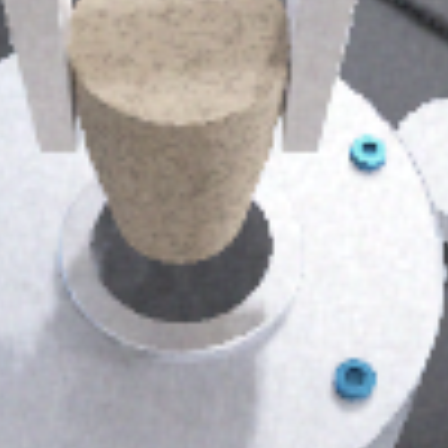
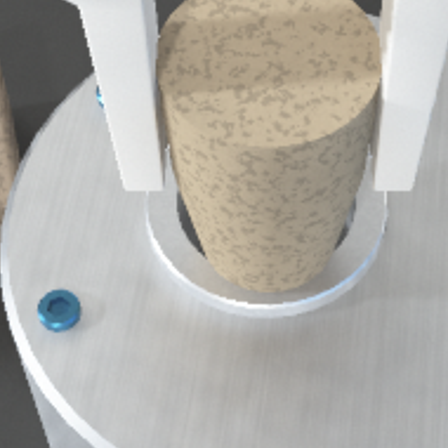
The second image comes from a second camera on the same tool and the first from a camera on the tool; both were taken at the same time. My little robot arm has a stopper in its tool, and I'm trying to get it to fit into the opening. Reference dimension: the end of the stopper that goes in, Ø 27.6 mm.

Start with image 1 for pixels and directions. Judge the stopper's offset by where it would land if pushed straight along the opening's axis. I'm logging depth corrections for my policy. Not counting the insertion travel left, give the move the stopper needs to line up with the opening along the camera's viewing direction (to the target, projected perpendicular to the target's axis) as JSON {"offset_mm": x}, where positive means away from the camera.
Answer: {"offset_mm": -6.6}
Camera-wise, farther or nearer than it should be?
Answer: Farther
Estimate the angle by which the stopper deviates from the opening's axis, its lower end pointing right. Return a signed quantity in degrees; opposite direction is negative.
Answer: 0
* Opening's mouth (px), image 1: (181, 242)
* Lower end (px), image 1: (179, 206)
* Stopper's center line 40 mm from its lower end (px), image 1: (179, 45)
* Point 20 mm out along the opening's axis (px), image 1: (180, 169)
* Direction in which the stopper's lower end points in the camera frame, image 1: [0.00, 0.61, 0.80]
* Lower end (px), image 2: (268, 233)
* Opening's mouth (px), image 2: (266, 199)
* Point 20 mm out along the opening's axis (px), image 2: (267, 124)
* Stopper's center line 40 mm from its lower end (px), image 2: (268, 67)
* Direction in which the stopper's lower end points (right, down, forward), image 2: [0.00, 0.61, 0.80]
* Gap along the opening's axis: 0.4 mm
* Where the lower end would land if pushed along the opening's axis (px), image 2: (268, 234)
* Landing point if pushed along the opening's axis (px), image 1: (179, 207)
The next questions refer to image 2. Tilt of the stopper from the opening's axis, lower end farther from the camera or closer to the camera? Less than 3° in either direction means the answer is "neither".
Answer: neither
